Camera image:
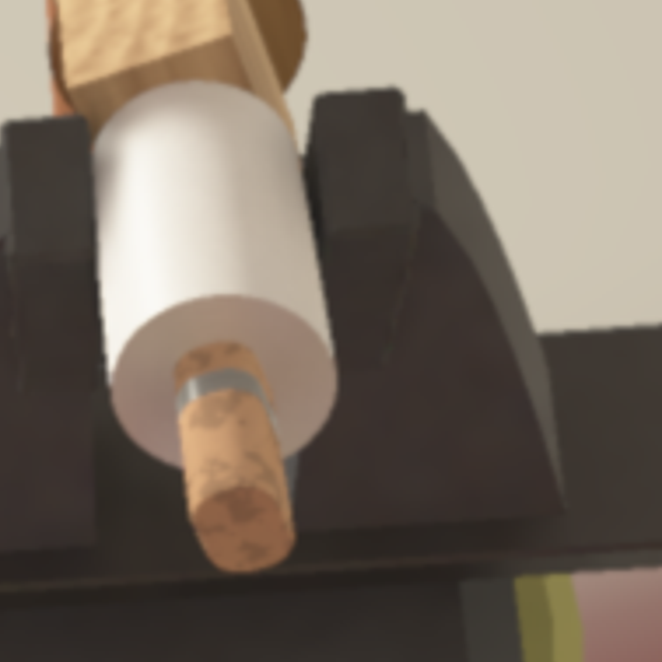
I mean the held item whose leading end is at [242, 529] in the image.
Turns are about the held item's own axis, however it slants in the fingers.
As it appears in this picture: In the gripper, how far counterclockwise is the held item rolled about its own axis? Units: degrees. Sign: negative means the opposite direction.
17
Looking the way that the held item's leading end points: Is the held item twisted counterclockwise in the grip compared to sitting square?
no
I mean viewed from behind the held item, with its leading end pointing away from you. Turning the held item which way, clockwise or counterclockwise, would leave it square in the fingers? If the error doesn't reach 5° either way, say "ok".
counterclockwise
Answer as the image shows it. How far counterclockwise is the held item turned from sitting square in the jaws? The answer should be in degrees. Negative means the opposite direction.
17
